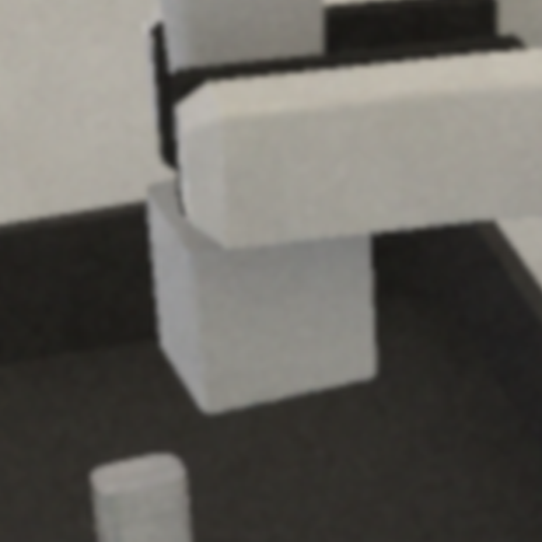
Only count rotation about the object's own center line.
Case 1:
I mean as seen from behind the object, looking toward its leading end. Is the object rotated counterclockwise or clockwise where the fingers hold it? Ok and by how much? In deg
8° counterclockwise

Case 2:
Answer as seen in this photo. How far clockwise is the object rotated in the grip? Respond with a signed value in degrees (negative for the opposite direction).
-8
